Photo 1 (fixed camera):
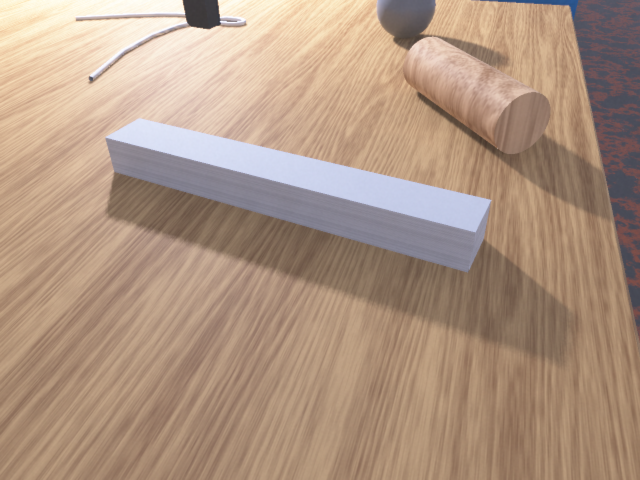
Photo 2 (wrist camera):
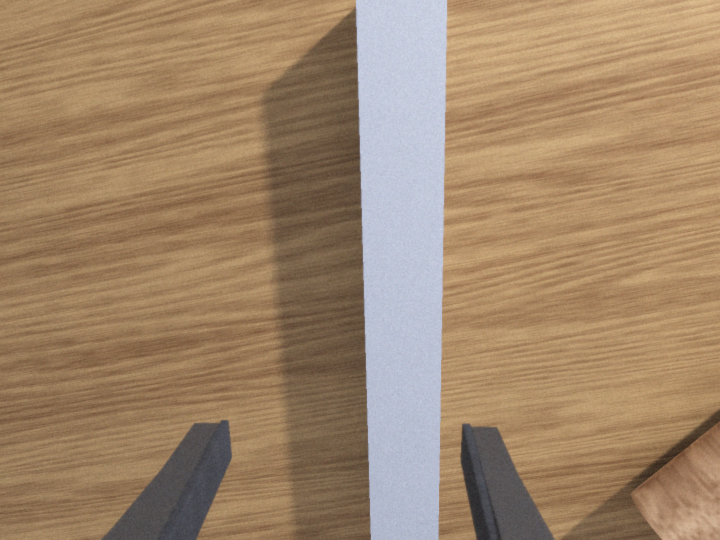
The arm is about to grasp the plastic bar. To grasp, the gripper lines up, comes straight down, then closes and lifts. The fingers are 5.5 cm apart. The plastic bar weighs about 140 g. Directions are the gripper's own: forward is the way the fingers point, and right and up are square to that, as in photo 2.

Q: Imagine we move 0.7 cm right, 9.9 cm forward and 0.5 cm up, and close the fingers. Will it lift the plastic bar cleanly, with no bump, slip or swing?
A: Yes

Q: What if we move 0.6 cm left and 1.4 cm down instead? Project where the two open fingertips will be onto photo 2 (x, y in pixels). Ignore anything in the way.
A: (211, 486) and (433, 491)

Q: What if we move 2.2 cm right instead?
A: (322, 439) and (555, 443)
